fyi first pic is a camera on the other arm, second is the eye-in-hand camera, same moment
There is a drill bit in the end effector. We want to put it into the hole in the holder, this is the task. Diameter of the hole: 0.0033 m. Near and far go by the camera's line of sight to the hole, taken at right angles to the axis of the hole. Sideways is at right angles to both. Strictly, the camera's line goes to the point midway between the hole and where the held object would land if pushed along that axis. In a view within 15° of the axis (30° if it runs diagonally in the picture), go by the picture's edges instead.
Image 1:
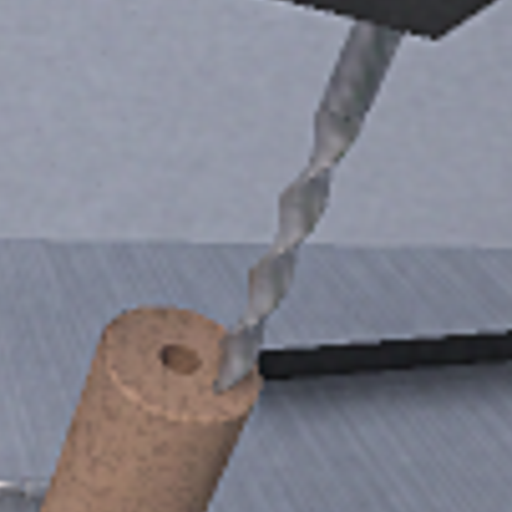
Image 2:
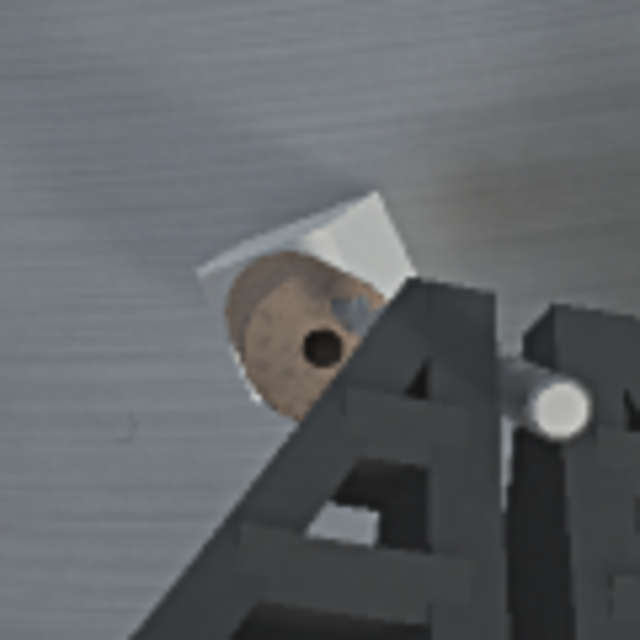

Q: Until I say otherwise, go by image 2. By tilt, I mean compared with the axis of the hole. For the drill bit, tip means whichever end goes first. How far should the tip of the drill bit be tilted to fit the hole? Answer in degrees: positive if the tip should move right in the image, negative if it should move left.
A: +4.0°

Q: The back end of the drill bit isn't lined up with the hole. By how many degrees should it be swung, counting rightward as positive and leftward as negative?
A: -4.0°

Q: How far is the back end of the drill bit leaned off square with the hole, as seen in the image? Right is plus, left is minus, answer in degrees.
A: 4.0°

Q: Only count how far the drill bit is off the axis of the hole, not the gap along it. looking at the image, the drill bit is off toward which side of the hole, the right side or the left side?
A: the right side

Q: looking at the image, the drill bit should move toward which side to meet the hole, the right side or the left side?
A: the left side

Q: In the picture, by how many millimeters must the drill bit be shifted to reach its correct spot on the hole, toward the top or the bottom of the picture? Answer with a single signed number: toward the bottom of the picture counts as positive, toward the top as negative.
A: +3.2 mm

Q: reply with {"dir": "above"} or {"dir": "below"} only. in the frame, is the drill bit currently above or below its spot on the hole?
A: {"dir": "above"}
